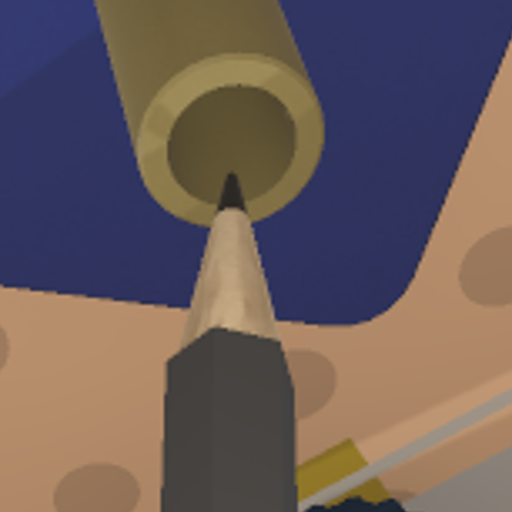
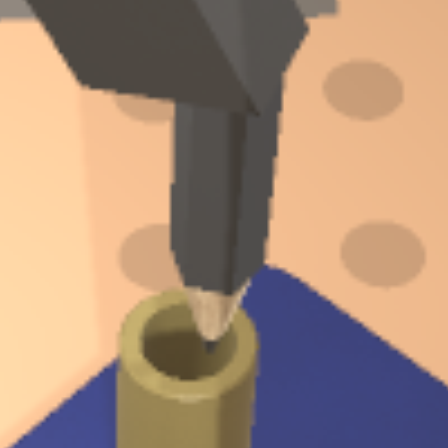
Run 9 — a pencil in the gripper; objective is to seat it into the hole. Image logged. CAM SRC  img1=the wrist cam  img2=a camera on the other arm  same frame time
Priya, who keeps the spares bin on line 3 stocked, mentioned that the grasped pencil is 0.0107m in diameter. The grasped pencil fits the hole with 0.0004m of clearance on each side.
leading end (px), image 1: (231, 177)
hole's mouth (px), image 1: (232, 146)
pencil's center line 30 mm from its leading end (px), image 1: (230, 425)
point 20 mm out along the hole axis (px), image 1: (278, 285)
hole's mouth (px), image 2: (188, 341)
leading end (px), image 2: (209, 349)
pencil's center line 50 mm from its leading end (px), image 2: (225, 138)
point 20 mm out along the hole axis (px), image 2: (194, 233)
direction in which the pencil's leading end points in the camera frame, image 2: [0.08, 0.48, 0.88]
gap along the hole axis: 0.3 mm
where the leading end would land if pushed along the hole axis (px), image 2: (209, 350)
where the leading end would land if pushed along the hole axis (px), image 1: (231, 176)

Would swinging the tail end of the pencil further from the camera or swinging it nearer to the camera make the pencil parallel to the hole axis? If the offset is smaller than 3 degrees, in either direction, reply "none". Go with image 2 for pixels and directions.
further

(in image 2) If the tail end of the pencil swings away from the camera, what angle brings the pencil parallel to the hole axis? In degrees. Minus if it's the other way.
+12

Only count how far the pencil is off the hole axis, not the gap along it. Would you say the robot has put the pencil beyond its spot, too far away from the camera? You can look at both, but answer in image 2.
No

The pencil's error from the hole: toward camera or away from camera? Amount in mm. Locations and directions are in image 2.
Toward camera, 1.2 mm.

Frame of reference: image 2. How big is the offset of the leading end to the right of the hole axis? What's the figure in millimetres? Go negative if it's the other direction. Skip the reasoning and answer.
+2.6

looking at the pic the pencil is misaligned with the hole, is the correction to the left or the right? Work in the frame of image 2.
to the left
